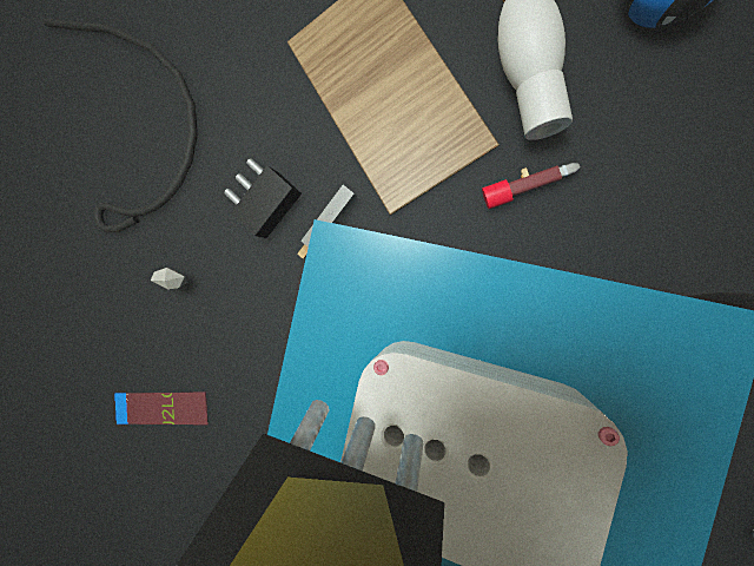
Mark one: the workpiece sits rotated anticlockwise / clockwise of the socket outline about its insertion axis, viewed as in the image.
clockwise
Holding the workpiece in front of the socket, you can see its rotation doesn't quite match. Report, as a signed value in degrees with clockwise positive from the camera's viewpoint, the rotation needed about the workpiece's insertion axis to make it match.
-5 degrees
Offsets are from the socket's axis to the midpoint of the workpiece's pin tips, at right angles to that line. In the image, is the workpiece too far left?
Yes
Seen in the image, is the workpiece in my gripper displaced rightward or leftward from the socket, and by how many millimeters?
Leftward, 19 mm
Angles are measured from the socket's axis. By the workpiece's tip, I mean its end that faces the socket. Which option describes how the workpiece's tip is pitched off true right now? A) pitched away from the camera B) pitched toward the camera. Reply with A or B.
B
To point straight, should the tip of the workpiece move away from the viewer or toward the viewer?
away
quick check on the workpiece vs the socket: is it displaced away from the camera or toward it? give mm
toward the camera, 7 mm
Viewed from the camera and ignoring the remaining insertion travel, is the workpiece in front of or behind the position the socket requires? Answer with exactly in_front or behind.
in_front
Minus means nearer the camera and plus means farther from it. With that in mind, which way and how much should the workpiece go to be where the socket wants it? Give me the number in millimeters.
+7 mm
